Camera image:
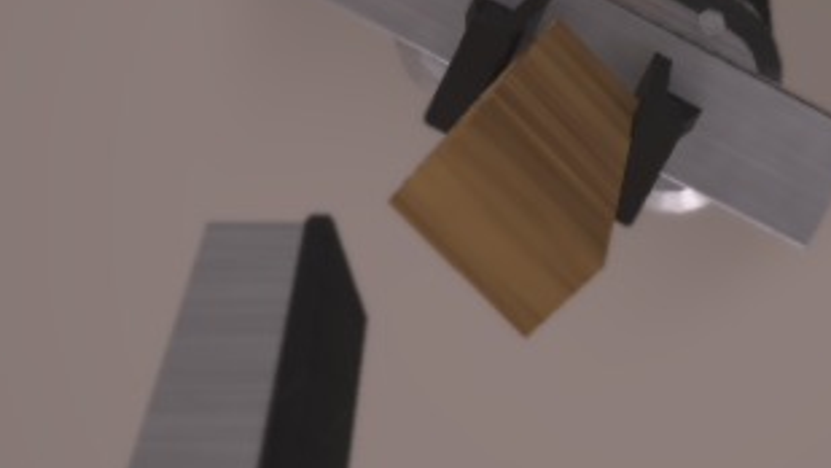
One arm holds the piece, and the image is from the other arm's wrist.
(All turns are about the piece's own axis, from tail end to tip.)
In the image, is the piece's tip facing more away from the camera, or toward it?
toward
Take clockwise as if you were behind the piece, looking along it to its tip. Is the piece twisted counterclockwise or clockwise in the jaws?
counterclockwise
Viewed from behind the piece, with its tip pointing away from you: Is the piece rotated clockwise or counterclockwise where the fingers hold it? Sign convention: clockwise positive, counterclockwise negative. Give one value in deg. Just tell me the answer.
-19
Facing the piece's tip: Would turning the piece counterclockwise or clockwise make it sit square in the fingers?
counterclockwise
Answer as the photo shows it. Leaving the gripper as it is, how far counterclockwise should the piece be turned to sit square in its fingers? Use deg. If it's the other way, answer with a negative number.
19
